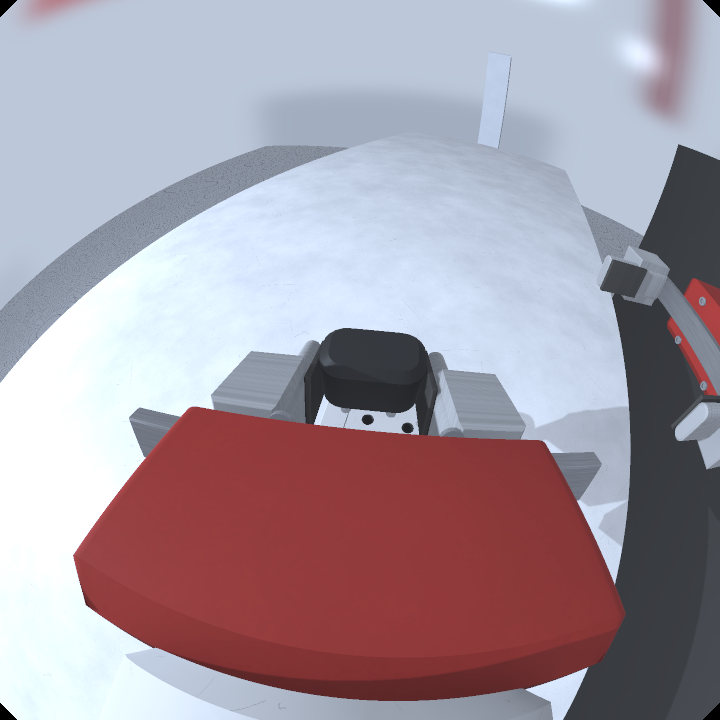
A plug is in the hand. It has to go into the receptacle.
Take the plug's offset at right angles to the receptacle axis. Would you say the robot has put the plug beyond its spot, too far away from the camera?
No

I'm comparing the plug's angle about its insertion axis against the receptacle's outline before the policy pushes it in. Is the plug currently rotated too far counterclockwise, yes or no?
Yes.

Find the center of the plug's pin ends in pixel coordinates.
(368, 411)

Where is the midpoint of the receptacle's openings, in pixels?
(387, 423)

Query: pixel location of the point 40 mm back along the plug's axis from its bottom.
(374, 350)

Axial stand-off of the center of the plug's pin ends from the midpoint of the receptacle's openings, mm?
14.2 mm

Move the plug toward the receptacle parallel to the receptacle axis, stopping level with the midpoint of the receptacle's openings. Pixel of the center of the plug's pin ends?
(367, 427)

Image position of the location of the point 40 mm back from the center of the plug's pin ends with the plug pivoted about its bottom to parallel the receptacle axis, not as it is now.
(370, 347)

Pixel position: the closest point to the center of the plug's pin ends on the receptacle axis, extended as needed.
(390, 408)
